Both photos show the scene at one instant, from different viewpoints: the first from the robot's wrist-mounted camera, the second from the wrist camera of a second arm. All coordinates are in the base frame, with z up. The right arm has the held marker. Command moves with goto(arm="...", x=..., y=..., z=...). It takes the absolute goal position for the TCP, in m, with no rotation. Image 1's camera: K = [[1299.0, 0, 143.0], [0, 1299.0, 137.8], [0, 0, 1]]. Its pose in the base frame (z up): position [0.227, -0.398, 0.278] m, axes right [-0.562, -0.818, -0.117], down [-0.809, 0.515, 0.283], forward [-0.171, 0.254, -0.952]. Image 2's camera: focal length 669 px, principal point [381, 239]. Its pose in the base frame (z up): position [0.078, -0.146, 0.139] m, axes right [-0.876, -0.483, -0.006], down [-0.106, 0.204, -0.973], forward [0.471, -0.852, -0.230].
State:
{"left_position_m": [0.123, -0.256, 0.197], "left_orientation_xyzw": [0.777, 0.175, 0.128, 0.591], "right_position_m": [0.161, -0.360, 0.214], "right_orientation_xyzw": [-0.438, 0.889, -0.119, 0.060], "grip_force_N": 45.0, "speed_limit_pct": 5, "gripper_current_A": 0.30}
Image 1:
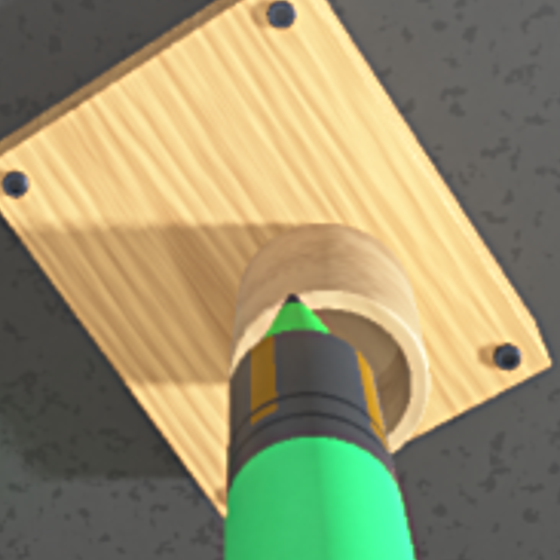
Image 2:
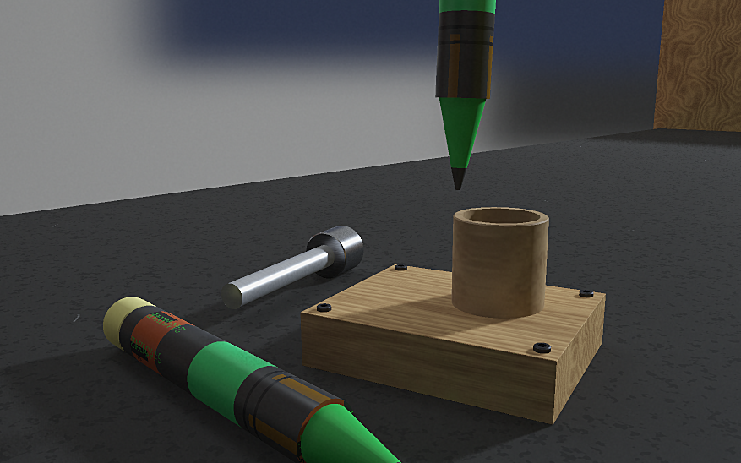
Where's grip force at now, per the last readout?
45.0 N
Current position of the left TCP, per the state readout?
[0.123, -0.256, 0.197]
